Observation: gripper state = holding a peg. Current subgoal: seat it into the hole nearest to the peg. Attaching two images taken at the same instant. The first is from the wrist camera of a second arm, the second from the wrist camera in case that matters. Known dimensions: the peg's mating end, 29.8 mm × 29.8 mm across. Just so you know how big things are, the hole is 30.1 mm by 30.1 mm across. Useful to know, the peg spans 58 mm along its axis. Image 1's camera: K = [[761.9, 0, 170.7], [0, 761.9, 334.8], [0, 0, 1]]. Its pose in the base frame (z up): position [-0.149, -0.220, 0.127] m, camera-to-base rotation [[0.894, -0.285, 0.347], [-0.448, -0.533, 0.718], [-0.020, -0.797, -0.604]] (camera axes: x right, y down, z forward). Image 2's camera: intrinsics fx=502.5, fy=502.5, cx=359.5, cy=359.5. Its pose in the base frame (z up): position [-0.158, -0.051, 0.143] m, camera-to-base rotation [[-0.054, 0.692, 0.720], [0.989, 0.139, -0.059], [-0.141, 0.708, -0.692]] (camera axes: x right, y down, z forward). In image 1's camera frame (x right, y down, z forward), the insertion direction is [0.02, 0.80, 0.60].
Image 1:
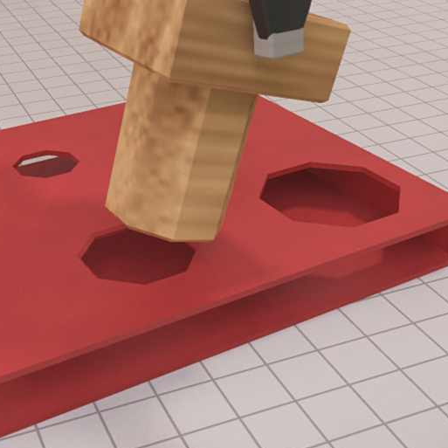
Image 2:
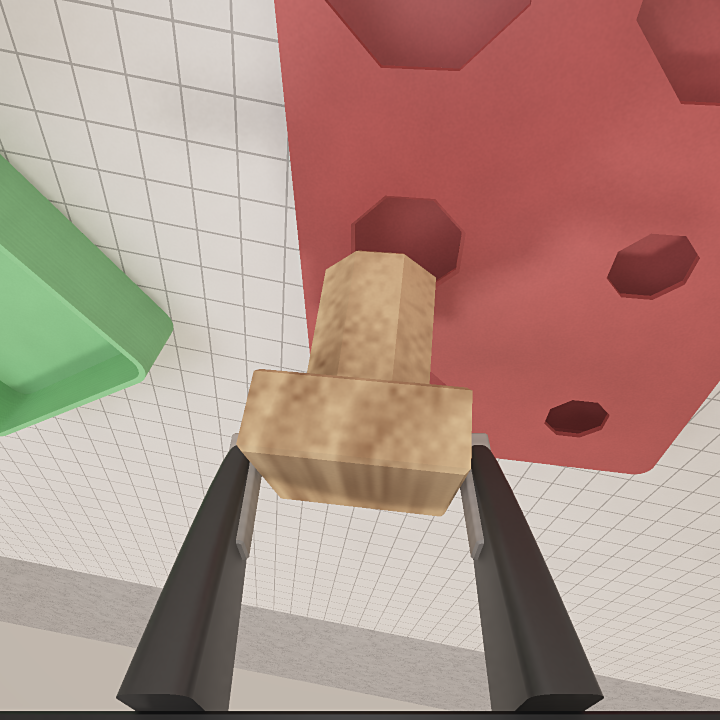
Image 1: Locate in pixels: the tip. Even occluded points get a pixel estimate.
[163, 220]
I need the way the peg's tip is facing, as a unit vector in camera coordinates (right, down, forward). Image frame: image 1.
[-0.23, 0.86, 0.45]
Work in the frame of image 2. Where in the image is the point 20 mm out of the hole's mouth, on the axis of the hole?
[400, 291]
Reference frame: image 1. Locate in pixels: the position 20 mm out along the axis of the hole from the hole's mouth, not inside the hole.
[135, 185]
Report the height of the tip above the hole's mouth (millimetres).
11
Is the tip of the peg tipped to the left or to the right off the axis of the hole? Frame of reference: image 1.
left
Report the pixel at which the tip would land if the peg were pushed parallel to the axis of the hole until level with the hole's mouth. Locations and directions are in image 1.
[164, 255]
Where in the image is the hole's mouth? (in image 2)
[406, 249]
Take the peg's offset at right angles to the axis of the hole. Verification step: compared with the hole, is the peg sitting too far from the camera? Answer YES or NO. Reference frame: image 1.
NO
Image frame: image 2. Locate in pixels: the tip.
[380, 283]
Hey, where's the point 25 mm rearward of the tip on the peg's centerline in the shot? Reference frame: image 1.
[185, 128]
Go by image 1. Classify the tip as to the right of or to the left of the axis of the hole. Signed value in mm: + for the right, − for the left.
7
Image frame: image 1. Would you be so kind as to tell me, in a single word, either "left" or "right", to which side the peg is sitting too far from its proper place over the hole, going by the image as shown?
right
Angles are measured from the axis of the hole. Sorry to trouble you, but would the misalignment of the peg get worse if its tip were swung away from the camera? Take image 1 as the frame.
No
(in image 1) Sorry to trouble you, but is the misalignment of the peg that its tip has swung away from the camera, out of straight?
No
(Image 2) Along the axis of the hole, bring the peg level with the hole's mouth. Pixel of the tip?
[384, 261]
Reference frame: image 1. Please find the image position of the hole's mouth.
[138, 250]
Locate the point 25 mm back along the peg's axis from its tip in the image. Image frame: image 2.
[371, 362]
